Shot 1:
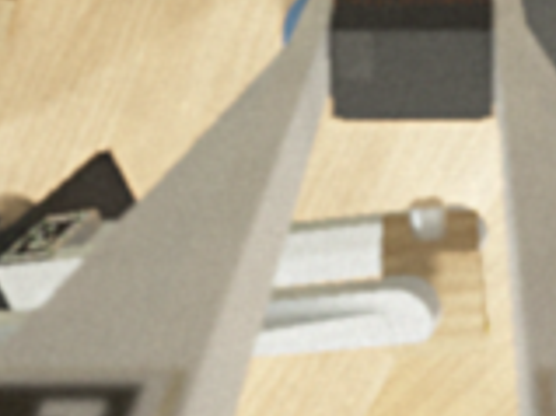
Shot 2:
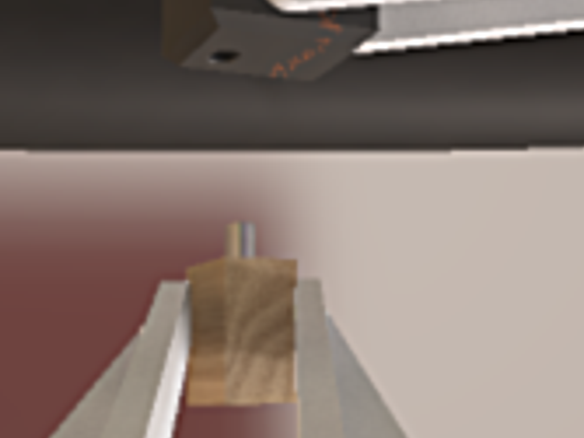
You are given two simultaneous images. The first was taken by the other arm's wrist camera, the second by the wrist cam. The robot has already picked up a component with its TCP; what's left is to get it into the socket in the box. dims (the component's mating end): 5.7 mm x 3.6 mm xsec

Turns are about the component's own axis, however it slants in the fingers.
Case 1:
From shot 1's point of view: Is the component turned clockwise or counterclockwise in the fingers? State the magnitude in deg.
Counterclockwise, 24°
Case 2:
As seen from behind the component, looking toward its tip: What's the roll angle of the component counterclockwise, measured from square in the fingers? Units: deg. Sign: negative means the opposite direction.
-24
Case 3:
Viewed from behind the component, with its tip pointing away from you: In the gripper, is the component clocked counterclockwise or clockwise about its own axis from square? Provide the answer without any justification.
Clockwise
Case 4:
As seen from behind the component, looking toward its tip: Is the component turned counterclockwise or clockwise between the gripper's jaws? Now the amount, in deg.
Clockwise, 24°
